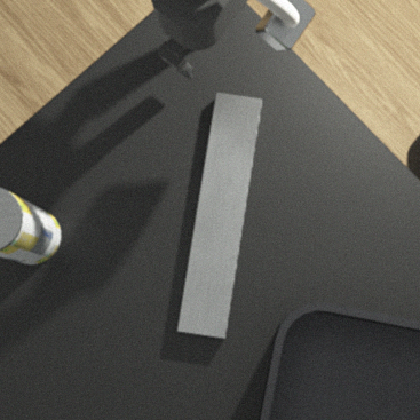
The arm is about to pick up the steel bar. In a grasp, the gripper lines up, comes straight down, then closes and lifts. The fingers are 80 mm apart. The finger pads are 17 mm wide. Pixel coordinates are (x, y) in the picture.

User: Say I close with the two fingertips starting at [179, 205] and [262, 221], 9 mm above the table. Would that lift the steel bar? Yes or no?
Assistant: Yes
